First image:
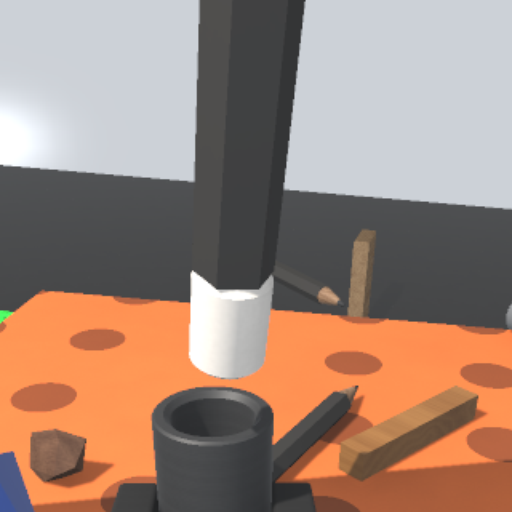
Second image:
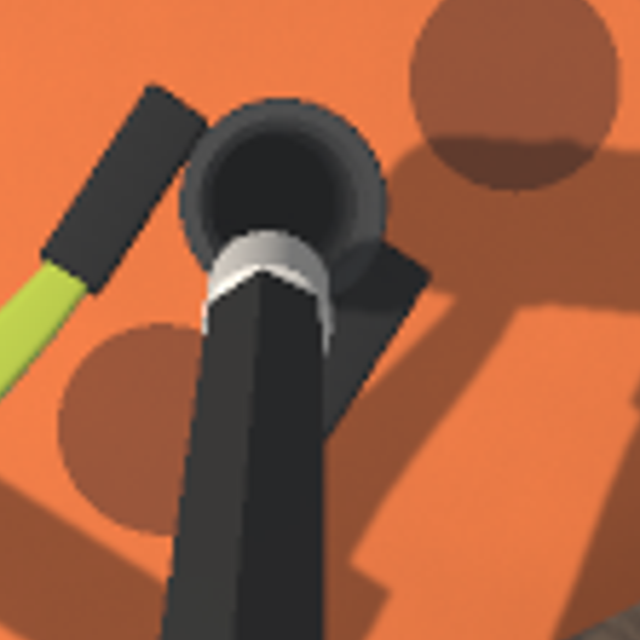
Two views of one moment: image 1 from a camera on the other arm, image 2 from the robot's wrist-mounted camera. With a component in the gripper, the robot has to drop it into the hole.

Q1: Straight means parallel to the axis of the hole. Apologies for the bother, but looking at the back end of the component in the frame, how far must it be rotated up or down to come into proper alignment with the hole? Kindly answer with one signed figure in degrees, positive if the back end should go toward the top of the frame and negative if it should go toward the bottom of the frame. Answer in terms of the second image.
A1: +12°
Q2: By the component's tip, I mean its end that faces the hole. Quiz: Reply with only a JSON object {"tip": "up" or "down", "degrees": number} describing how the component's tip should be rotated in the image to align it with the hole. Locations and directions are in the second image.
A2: {"tip": "down", "degrees": 12}
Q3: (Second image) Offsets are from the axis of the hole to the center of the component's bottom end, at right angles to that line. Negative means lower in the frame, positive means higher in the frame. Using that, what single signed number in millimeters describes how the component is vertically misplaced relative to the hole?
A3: -7 mm
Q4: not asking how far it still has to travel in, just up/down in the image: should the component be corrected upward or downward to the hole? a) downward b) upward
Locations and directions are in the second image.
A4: b
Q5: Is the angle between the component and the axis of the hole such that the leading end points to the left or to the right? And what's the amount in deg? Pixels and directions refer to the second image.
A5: right, 3 degrees
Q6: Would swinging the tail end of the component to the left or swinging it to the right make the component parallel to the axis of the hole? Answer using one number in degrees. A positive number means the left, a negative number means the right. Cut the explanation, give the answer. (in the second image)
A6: -3
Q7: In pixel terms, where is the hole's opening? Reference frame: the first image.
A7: (212, 412)
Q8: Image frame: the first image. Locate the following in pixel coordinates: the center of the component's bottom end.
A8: (226, 361)
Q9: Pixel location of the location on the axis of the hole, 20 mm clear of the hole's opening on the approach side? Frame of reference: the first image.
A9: (209, 283)
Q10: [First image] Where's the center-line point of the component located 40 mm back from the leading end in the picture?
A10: (250, 31)
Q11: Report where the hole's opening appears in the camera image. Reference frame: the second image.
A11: (284, 204)
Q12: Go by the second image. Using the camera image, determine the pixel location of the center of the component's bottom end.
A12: (269, 288)
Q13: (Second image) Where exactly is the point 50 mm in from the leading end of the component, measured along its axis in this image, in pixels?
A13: (257, 471)
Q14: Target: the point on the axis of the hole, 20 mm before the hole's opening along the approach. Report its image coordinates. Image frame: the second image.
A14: (292, 207)
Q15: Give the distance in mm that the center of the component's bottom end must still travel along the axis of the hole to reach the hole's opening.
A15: 12 mm
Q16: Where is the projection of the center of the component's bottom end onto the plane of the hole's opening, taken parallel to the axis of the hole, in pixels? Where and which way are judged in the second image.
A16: (265, 283)
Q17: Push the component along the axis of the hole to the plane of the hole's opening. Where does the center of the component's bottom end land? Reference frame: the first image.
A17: (227, 434)
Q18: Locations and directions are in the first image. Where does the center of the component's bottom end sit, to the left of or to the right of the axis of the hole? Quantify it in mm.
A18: right, 2 mm
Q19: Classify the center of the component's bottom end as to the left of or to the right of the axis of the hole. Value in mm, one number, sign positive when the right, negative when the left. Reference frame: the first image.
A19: 2
